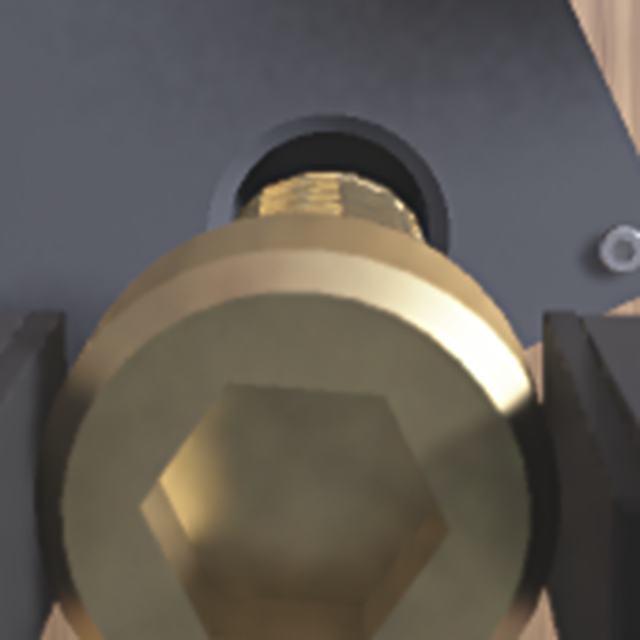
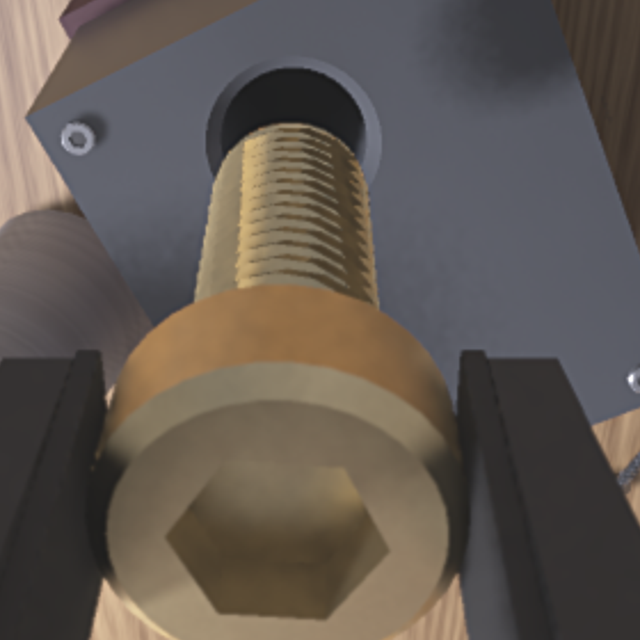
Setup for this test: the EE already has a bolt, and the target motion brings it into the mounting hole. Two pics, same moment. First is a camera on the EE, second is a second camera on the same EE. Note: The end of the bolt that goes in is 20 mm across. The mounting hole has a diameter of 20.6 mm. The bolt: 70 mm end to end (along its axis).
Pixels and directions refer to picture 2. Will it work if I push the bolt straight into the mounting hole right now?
Yes. It's lined up and straight, so slide it straight in.
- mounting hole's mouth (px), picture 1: (329, 234)
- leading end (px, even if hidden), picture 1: (325, 274)
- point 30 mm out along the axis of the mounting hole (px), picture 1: (321, 300)
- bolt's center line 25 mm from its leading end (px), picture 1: (317, 337)
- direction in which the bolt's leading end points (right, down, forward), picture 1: [0.00, -0.20, 0.98]
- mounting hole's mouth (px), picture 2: (293, 145)
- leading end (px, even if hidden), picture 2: (291, 195)
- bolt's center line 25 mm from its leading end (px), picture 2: (287, 285)
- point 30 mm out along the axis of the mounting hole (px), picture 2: (289, 234)
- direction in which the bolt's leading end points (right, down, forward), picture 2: [0.00, -0.58, 0.82]
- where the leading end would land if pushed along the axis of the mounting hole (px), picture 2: (293, 144)
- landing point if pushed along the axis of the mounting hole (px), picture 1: (329, 236)
